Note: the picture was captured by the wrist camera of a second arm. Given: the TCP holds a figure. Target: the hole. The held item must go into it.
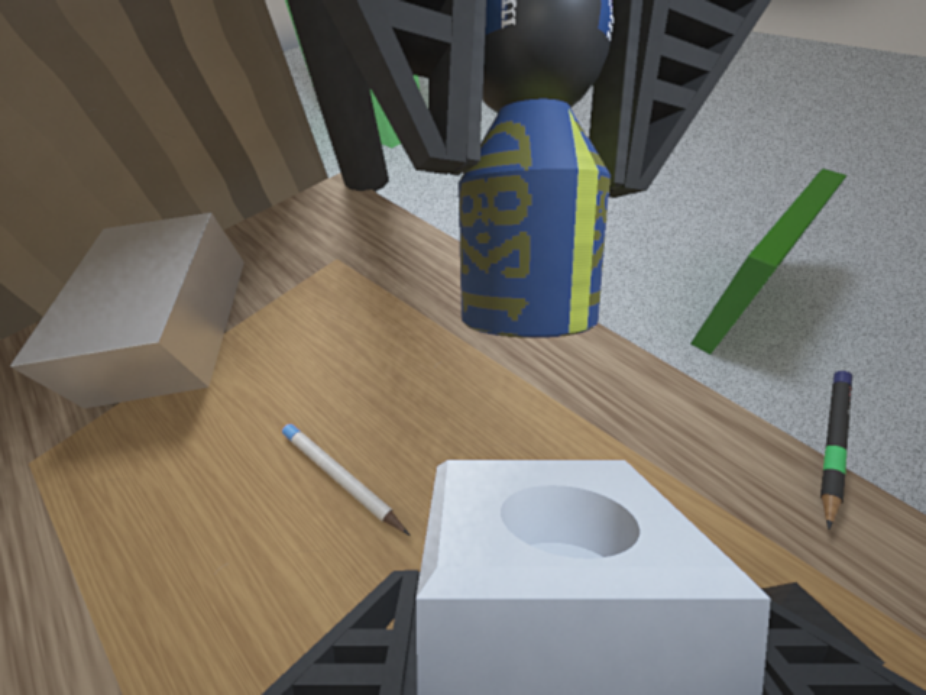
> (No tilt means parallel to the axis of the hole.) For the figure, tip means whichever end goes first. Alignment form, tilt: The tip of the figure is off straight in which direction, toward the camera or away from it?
The tip is off straight by 11° away from the camera.

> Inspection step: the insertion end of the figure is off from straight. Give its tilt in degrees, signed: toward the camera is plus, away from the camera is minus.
-11°

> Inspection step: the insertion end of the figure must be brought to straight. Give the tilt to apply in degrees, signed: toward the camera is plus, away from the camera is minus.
11°

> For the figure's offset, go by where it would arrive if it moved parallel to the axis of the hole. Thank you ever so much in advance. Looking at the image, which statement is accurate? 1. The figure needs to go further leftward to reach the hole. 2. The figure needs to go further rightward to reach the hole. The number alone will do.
2

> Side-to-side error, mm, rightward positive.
-5.9 mm
